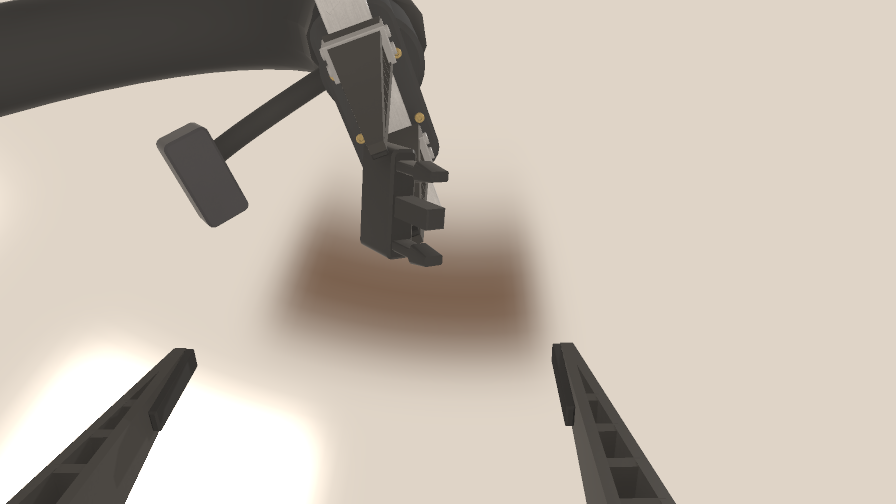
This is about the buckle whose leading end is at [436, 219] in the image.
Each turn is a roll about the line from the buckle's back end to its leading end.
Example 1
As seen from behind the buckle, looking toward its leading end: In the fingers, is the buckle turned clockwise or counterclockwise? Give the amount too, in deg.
27° counterclockwise

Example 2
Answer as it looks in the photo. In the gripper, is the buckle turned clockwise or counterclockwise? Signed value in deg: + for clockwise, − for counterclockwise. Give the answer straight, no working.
27
